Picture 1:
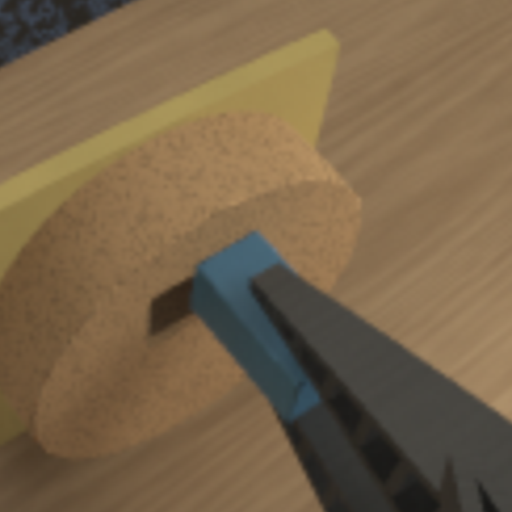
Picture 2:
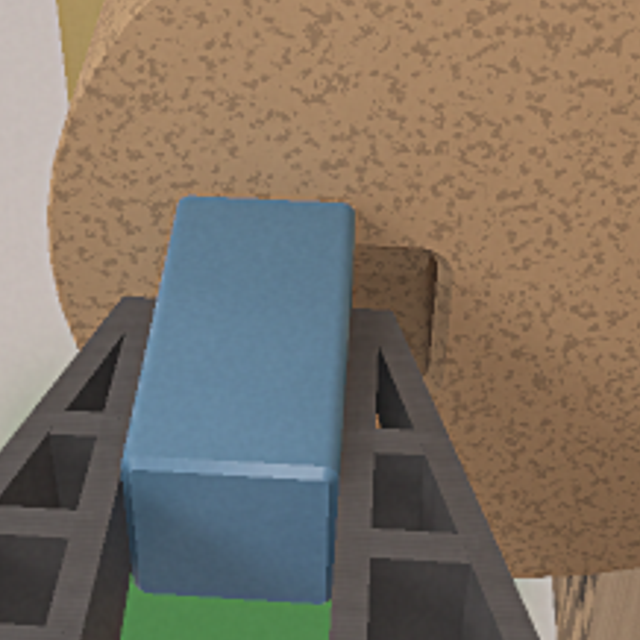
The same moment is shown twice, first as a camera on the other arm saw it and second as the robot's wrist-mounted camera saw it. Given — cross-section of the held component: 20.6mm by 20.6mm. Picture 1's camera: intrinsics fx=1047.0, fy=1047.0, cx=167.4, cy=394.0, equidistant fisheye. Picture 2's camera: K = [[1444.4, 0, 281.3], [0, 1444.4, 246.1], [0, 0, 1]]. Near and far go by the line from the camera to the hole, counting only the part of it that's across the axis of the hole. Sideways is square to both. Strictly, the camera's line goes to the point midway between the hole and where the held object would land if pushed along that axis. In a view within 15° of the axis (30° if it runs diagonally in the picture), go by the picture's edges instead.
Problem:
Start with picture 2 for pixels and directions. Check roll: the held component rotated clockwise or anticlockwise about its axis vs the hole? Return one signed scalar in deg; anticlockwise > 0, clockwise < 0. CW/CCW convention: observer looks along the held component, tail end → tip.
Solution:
0.0

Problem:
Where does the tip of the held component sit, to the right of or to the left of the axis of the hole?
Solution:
left

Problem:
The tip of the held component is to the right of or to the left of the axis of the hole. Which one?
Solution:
left

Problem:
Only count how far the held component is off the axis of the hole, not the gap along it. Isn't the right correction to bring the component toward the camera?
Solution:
No
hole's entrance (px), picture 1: [188, 303]
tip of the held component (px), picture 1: [222, 267]
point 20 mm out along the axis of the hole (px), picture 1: [233, 358]
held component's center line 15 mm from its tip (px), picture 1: [257, 308]
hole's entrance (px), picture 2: [341, 324]
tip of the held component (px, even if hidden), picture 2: [267, 262]
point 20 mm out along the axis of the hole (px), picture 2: [333, 447]
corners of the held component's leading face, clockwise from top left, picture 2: [186, 196], [348, 204], [344, 324], [192, 316]
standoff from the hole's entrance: 0.3 mm
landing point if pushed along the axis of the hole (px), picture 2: [267, 260]
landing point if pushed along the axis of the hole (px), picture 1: [221, 266]

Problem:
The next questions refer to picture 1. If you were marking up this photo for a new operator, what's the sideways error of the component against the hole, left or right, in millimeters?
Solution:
Right, 12.7 mm
